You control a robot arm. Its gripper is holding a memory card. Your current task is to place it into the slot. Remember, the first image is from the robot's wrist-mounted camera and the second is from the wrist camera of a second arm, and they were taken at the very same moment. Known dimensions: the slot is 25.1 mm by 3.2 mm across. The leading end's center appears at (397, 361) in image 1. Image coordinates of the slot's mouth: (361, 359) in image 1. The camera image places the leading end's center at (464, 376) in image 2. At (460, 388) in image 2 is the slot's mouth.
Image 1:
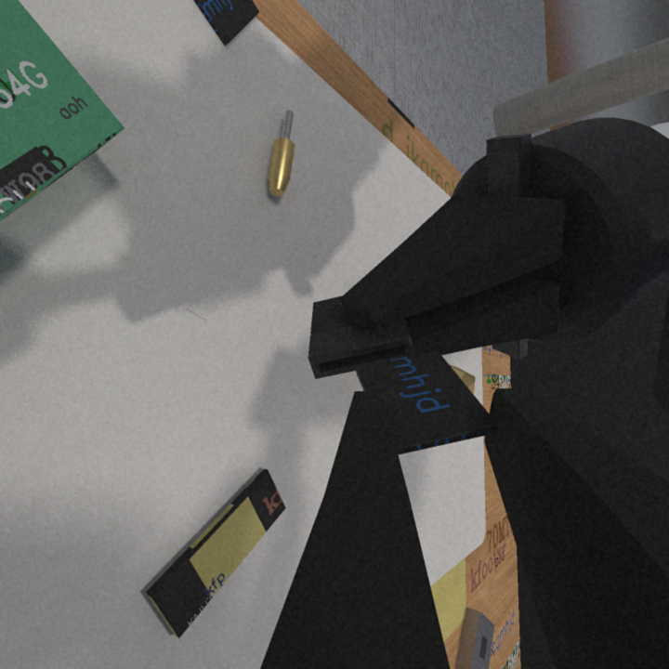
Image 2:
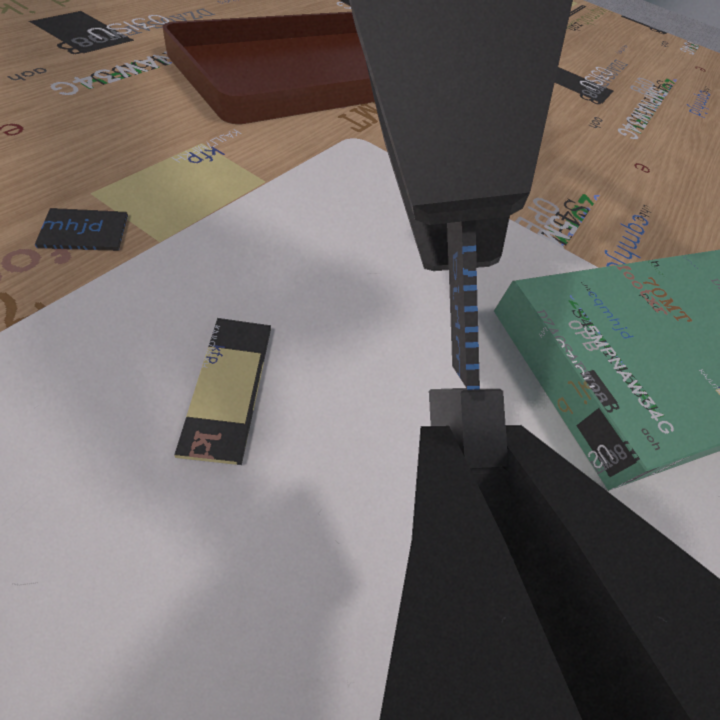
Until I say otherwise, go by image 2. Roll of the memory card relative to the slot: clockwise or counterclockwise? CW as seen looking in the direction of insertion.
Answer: clockwise
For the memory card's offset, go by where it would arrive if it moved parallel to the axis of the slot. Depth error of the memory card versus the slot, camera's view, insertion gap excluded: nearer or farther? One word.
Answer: nearer
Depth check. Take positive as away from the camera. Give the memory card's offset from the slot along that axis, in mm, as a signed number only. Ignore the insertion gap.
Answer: -9.9
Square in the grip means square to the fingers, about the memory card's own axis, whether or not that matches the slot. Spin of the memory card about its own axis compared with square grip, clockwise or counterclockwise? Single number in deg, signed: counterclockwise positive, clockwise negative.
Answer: 4
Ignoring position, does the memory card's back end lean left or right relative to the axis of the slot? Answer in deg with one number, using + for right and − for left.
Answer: 2
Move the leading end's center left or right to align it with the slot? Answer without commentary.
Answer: left
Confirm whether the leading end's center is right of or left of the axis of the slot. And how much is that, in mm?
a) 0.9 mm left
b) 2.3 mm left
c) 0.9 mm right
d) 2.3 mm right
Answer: c
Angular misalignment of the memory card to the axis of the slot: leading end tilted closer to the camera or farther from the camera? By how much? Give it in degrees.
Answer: 11° farther
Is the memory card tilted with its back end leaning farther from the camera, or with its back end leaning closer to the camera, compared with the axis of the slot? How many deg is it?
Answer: 11° closer
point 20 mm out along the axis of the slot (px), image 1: (366, 404)
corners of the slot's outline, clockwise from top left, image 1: (317, 363), (403, 345), (405, 354), (320, 372)
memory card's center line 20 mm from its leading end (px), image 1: (424, 406)
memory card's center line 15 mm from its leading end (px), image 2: (461, 297)
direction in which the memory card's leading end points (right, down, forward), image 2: [0.06, 0.99, 0.13]
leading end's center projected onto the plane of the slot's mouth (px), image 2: (464, 389)
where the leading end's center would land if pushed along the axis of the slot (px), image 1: (395, 356)
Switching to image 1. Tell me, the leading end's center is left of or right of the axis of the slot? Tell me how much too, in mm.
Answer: 9.9 mm right
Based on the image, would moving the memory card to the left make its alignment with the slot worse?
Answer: No
